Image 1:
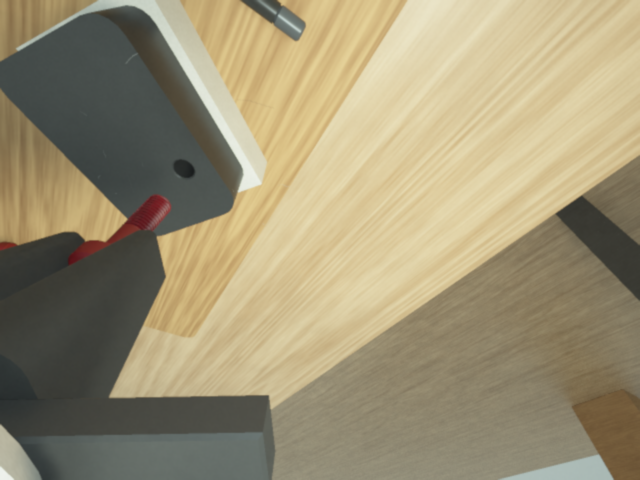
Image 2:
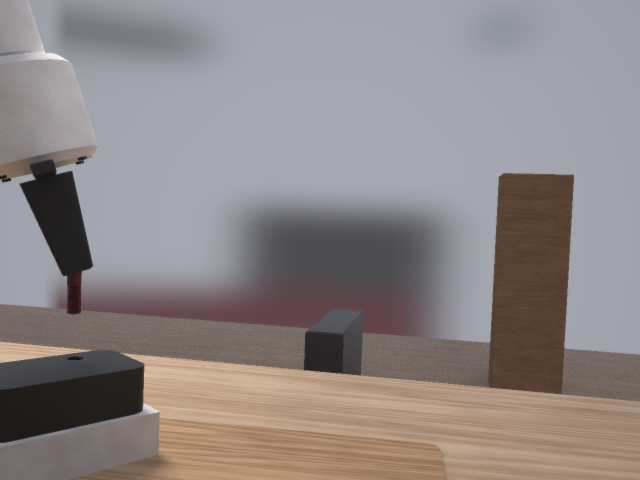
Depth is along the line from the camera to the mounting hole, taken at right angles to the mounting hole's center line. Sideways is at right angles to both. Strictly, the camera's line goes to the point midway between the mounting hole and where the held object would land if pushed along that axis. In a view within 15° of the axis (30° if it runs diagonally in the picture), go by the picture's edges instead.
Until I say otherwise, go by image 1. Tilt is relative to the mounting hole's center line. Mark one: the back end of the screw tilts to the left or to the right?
left
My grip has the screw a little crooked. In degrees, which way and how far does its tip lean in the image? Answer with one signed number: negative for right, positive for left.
-6°
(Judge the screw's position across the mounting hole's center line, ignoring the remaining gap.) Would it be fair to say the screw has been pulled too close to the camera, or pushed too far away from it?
pulled
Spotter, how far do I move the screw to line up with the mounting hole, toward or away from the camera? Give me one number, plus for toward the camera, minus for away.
-1.5 mm
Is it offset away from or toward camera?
Toward
